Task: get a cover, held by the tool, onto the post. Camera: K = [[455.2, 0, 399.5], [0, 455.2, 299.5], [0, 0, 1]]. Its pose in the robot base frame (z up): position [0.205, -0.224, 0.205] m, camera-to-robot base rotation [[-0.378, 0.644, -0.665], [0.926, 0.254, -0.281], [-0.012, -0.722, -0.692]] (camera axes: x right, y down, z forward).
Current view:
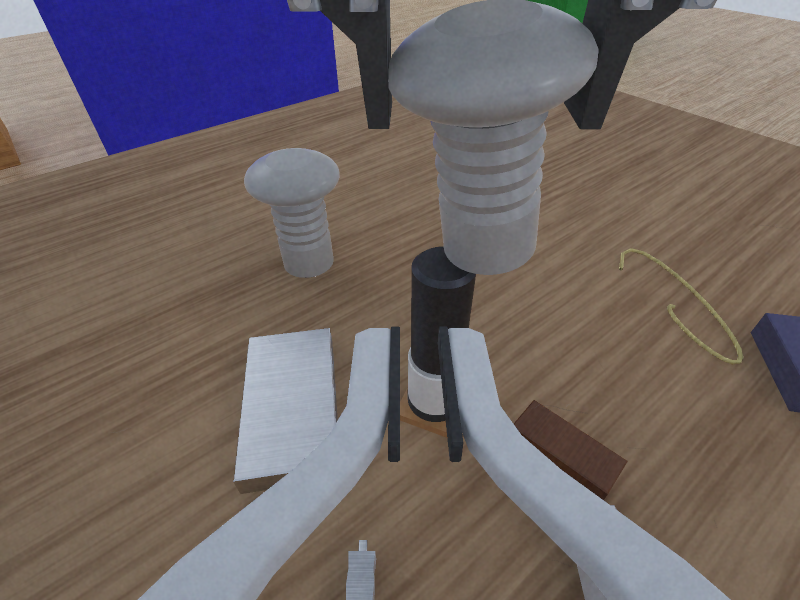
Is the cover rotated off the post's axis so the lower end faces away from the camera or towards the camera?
away
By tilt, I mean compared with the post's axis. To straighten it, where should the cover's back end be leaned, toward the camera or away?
It should be leaned away from the camera.
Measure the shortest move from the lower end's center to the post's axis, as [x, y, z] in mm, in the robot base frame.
[14.7, -13.4, 0.0]
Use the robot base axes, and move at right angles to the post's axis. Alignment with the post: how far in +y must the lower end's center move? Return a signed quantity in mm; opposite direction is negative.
-13.4
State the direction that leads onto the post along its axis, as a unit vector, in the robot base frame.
[0.00, 0.00, -1.00]
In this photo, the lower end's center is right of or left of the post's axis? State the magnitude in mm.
16.2 mm right
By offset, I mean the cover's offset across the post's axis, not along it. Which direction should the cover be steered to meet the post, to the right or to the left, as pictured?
It should be steered to the left.
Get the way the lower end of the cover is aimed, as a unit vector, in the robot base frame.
[-0.11, 0.10, -0.99]
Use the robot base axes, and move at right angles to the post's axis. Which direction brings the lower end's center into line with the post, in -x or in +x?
+x
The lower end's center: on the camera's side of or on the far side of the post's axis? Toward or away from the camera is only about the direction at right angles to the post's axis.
far side
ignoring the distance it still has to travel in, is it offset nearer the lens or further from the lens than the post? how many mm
further from the lens, 11.5 mm
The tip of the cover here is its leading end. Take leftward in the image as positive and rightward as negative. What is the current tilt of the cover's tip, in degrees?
-7°
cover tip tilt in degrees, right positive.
7
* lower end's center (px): (489, 243)
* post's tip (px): (444, 263)
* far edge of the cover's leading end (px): (490, 214)
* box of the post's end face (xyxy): [416, 246, 471, 281]
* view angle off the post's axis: 51°
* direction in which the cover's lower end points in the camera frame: [0.15, 0.67, 0.73]
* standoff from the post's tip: 2.8 mm
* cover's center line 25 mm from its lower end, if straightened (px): (497, 185)
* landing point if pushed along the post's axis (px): (488, 248)
